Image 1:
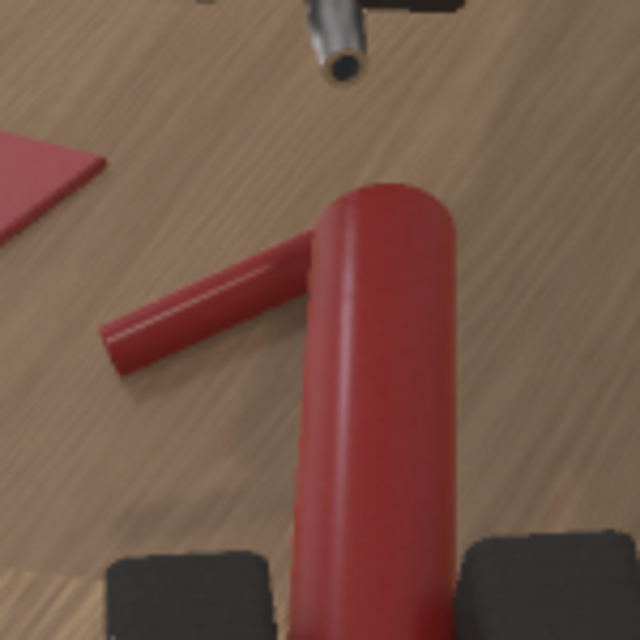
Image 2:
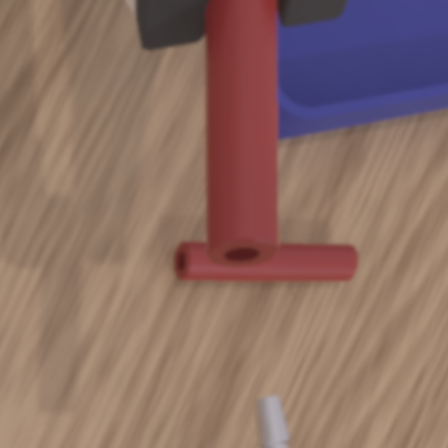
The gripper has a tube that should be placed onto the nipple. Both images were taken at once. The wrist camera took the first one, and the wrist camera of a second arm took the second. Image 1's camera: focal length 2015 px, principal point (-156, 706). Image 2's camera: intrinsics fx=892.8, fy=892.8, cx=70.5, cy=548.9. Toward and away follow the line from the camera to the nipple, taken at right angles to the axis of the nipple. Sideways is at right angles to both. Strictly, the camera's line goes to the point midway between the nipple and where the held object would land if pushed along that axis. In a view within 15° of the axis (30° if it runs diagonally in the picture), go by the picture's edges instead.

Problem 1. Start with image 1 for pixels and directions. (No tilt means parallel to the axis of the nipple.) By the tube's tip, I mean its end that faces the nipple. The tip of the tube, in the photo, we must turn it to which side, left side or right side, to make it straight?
left
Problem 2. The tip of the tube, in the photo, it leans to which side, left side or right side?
right
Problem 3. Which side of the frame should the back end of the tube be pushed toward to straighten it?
Right
